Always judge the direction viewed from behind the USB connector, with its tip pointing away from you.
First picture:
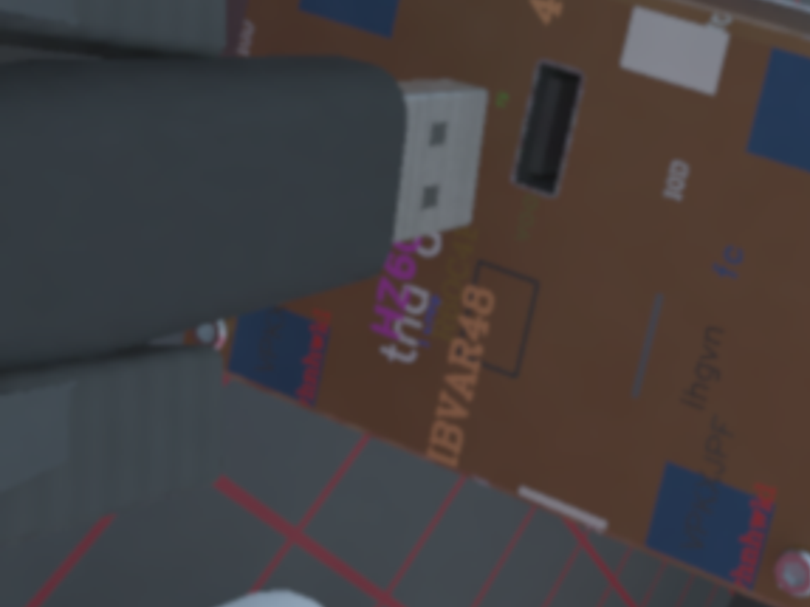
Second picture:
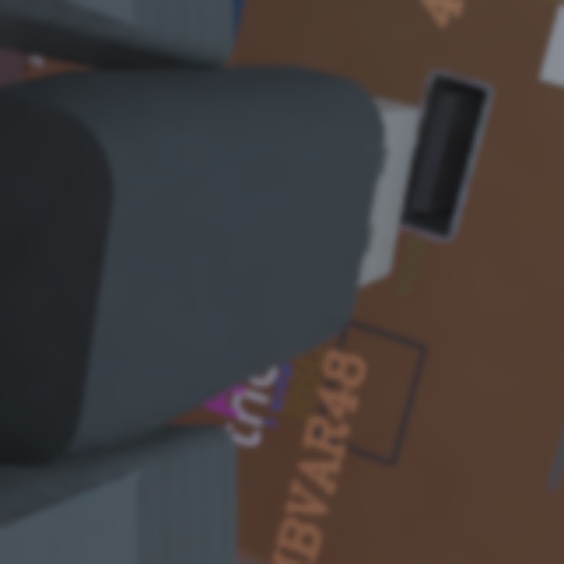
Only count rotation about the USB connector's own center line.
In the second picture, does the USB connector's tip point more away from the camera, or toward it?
away
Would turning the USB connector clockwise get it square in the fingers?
no
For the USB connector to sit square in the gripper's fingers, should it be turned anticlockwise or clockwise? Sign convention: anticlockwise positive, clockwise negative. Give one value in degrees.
15
